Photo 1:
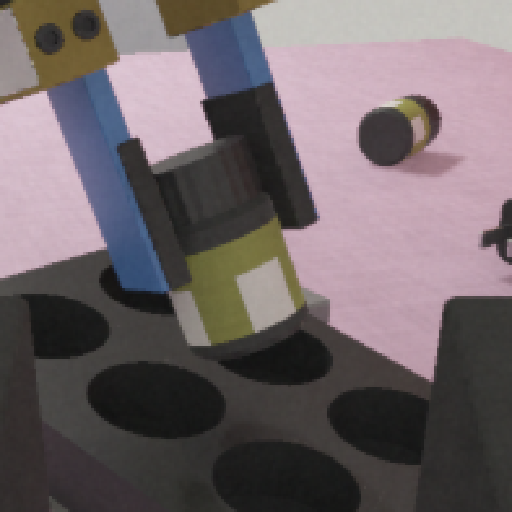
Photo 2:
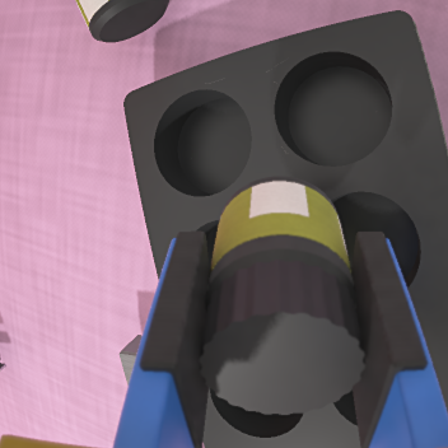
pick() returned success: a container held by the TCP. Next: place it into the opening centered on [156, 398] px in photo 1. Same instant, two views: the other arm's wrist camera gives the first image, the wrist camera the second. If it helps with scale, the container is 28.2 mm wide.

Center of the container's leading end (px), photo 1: (252, 338)
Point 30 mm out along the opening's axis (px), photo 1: (173, 282)
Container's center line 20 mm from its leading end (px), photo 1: (222, 255)
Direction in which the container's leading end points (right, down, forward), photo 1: [0.34, 0.89, 0.30]
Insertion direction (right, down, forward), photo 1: [-0.14, 0.83, 0.54]
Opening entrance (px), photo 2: (361, 251)
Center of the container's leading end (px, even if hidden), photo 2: (279, 225)
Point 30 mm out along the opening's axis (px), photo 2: (349, 273)
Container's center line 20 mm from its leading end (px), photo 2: (280, 279)
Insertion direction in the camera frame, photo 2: [0.29, -0.19, 0.94]
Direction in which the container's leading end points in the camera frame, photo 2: [0.00, -0.62, 0.78]
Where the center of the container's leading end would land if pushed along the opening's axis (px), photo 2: (295, 220)
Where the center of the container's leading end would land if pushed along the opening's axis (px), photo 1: (240, 399)
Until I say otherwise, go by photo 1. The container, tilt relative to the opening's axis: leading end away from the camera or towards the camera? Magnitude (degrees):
13° towards
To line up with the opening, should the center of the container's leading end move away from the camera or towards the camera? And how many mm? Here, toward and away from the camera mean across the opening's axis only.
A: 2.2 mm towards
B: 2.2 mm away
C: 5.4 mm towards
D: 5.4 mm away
C
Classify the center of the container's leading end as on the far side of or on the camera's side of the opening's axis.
Far side
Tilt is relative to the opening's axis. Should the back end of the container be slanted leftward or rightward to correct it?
It should be slanted rightward.
